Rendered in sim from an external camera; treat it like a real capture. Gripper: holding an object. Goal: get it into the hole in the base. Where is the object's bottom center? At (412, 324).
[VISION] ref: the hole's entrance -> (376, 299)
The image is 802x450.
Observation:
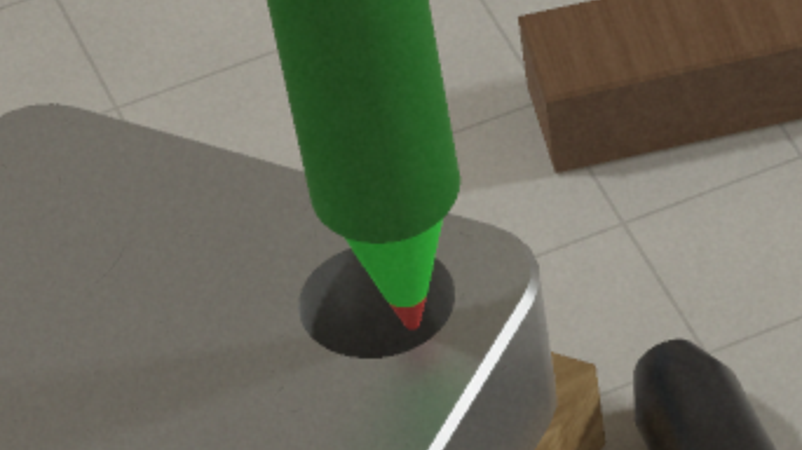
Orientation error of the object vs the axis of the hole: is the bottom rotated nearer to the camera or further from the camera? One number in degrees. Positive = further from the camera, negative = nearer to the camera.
2

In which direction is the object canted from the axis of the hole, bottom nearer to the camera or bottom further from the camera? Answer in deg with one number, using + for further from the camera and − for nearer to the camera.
2

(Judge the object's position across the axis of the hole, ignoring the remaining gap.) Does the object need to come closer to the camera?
No.

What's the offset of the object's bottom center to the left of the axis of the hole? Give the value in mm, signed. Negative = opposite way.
-4

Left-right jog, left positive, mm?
4 mm

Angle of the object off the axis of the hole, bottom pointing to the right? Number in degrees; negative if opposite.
1
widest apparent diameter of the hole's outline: 158 px
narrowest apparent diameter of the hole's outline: 114 px
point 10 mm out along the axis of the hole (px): (366, 243)
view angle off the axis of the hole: 43 deg
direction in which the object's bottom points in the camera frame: [0.04, 0.59, 0.81]

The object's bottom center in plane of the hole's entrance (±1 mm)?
yes
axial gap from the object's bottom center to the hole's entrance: 0 mm
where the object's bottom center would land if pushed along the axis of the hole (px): (412, 325)
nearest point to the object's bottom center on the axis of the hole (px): (376, 298)
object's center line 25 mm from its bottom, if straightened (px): (387, 180)
